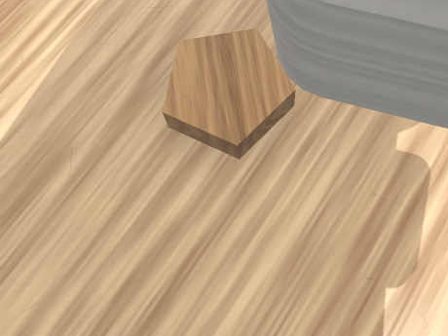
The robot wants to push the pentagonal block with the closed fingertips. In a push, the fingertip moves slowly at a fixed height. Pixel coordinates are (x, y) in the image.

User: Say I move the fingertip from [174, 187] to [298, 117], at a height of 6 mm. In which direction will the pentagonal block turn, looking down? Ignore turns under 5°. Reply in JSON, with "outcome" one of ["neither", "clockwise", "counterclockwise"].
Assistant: {"outcome": "counterclockwise"}
